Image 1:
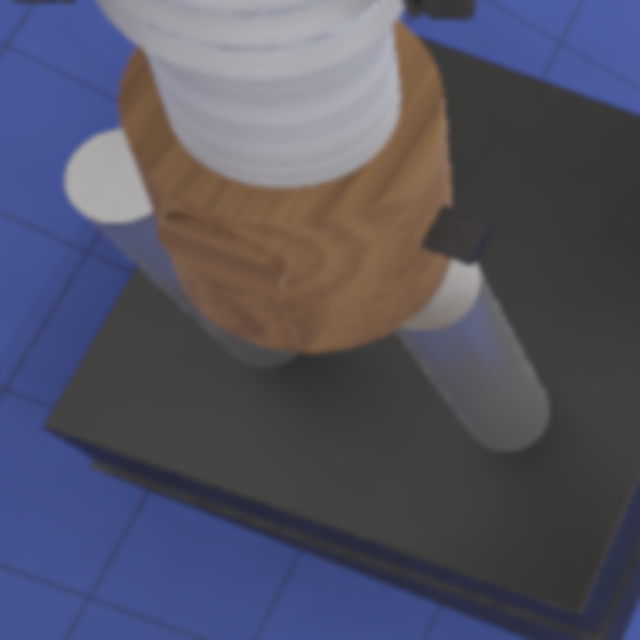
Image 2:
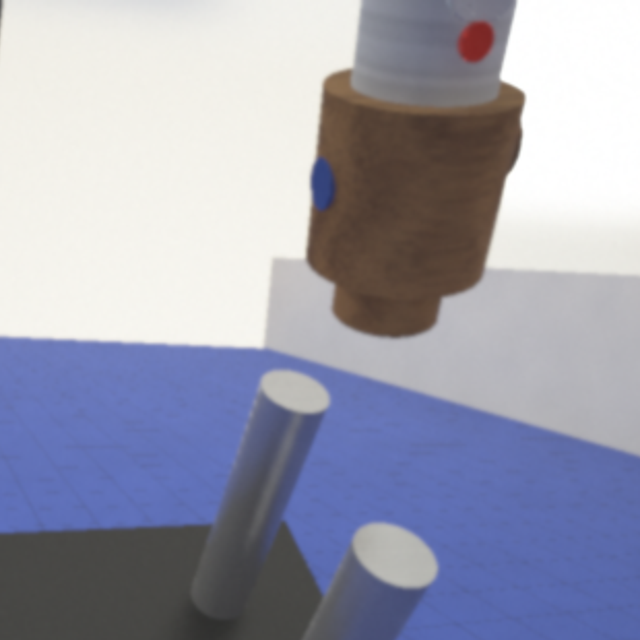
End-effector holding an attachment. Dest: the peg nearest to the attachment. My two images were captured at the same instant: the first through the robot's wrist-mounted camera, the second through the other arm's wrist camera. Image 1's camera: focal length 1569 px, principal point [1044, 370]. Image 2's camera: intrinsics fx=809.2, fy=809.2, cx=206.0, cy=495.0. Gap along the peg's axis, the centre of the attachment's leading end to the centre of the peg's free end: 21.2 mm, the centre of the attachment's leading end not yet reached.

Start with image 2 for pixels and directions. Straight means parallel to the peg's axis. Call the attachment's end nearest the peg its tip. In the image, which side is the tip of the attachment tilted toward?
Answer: Right
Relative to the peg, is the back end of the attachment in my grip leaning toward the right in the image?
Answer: No
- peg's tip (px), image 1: [426, 282]
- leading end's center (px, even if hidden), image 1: [325, 280]
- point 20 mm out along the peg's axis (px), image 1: [391, 227]
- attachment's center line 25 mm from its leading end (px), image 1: [302, 172]
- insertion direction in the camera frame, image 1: [-0.14, 0.32, 0.94]
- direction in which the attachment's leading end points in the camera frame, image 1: [-0.28, 0.46, 0.85]
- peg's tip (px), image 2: [295, 390]
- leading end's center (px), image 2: [384, 313]
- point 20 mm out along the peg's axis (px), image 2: [327, 304]
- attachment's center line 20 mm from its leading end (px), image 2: [402, 208]
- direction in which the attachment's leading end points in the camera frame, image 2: [-0.02, 0.77, 0.64]
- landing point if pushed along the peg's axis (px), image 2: [346, 402]
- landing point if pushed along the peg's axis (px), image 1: [369, 335]
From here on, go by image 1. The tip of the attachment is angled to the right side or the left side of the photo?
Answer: It is angled to the left side.
